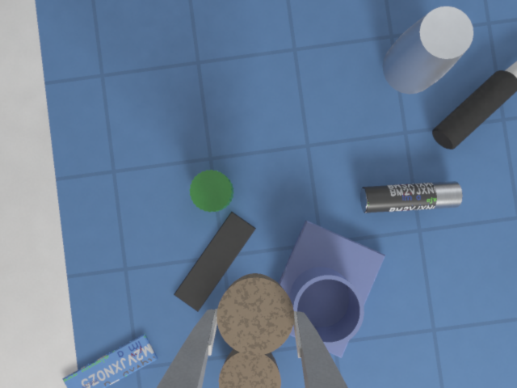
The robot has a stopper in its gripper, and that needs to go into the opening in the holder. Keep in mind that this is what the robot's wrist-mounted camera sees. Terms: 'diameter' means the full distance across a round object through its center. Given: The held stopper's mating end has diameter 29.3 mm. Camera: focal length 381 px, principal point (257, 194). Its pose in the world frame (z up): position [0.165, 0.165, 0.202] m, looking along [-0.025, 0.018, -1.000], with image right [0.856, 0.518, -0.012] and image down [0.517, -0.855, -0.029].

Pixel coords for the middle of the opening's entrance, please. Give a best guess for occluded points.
(328, 310)

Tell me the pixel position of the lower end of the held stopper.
(255, 301)

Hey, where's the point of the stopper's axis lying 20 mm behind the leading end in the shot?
(255, 314)

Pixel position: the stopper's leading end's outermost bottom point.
(255, 329)

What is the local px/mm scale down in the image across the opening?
2.1

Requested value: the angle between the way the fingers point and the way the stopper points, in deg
16°

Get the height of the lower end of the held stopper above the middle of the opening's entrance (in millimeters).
6.6 mm

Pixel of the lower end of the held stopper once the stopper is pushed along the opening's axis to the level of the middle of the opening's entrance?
(255, 297)

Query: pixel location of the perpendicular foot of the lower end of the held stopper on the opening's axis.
(331, 314)

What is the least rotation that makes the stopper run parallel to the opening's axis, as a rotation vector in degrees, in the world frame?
[0, -2, 0]

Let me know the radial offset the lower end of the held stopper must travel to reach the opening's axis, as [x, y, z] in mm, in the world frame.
[32.9, 12.9, 0.0]

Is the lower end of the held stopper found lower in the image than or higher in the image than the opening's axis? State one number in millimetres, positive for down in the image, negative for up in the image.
-6.0

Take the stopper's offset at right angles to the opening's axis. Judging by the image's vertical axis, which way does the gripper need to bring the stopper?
Down

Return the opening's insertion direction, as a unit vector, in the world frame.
[0.00, 0.00, -1.00]

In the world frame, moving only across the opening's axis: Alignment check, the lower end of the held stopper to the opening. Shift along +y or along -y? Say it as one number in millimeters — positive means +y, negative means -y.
12.9

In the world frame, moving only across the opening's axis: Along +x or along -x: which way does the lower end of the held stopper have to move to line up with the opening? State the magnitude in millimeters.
+x, 32.9 mm

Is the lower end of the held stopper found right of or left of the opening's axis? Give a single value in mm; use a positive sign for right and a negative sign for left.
-34.8

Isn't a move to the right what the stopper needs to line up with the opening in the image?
Yes
